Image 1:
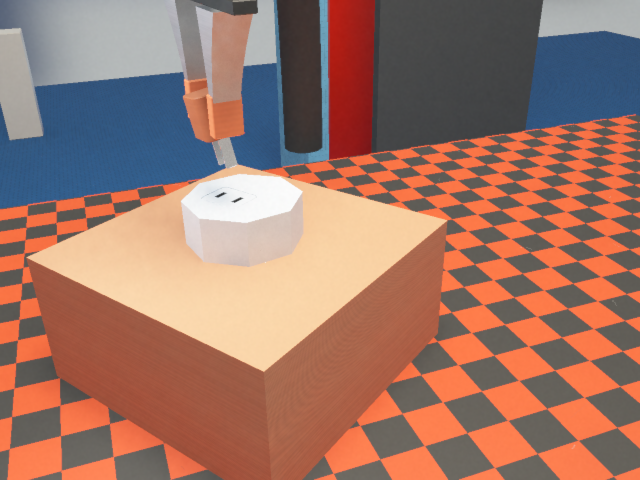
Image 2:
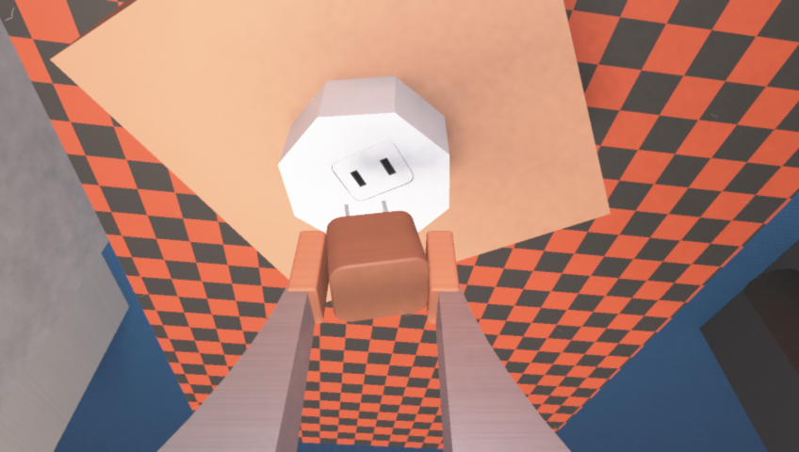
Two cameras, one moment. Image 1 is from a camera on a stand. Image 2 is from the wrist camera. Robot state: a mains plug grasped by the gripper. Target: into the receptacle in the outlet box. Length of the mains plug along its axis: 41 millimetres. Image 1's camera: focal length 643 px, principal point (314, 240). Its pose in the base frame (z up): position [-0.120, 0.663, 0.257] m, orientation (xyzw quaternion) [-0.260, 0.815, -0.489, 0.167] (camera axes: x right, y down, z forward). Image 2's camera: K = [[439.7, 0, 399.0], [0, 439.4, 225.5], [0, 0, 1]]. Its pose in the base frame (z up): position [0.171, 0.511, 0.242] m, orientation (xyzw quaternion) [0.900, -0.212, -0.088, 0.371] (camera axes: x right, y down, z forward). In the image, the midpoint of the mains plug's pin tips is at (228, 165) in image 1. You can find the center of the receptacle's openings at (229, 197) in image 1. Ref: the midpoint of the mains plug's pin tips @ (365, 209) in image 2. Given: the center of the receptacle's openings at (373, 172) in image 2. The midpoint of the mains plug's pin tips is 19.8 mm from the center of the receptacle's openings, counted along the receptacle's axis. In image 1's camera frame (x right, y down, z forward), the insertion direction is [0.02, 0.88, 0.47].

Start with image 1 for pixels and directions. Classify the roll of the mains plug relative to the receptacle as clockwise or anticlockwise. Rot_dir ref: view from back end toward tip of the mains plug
clockwise

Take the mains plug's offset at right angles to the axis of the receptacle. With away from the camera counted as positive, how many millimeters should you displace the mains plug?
1.6 mm

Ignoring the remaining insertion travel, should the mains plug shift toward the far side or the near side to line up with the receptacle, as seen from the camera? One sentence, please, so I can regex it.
It should shift toward the far side.

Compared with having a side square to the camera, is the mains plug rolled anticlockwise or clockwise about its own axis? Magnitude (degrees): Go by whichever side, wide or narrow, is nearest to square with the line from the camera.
anticlockwise, 15 deg

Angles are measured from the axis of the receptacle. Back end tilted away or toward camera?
away

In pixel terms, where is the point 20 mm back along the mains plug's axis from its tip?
(217, 130)

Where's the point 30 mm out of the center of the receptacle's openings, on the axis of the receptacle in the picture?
(224, 146)

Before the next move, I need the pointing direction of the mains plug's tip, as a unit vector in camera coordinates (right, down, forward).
[0.24, 0.89, 0.38]

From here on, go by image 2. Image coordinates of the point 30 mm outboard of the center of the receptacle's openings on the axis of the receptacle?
(369, 229)

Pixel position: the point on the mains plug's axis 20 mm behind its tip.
(372, 244)

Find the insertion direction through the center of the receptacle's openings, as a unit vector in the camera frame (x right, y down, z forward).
[0.00, -0.70, 0.71]

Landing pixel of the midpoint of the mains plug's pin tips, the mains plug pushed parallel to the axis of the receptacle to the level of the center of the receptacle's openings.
(368, 173)

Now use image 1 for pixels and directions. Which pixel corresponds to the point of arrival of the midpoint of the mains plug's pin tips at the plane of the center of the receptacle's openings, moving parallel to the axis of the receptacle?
(231, 198)

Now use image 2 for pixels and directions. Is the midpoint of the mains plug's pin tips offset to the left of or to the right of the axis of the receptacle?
left

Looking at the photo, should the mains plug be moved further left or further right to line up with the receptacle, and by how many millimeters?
Further right, 1.8 mm

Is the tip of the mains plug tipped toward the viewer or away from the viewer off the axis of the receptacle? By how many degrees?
away, 10 deg

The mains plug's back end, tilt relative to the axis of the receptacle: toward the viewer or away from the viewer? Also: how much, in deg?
toward, 10 deg
